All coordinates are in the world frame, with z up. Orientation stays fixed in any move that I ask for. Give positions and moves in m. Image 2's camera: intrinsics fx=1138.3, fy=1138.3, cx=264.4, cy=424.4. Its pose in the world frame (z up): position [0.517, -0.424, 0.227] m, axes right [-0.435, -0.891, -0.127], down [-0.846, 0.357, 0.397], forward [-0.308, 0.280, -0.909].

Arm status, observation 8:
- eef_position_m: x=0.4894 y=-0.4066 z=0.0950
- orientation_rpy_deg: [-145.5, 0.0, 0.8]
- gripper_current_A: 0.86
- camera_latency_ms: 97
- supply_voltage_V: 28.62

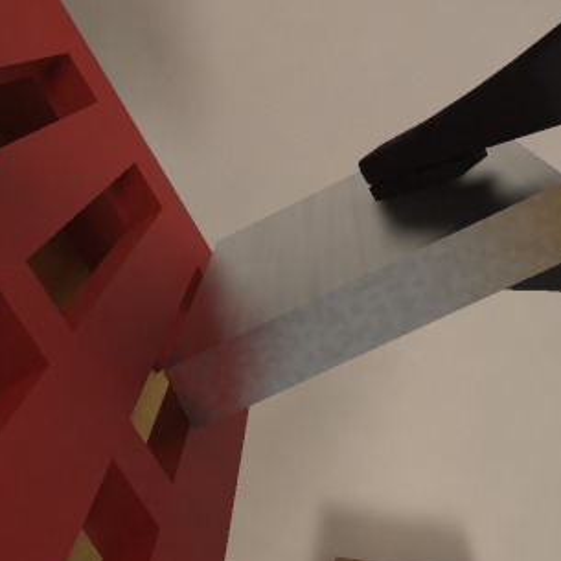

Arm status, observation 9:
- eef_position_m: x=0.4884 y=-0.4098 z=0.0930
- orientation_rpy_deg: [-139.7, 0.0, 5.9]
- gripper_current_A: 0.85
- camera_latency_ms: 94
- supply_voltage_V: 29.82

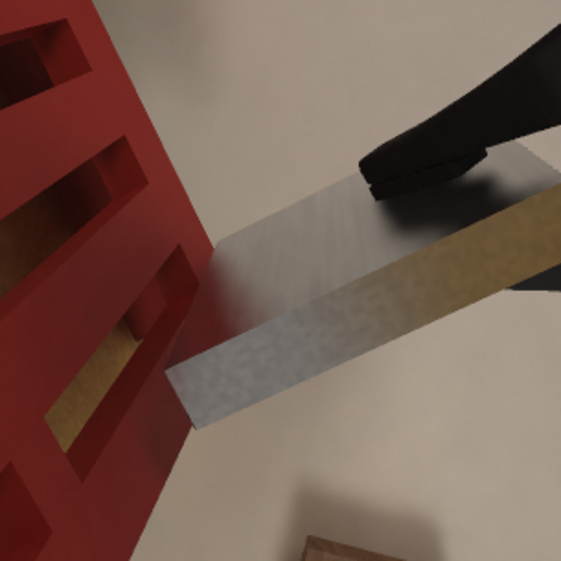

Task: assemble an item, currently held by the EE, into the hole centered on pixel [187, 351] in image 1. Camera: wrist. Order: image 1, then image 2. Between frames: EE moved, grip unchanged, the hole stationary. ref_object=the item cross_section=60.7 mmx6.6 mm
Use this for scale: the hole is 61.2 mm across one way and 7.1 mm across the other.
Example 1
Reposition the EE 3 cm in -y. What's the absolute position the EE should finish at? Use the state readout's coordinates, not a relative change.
x=0.4884 y=-0.4398 z=0.0930
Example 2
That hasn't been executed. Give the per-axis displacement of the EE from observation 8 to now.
x=-0.0010 y=-0.0032 z=-0.0020
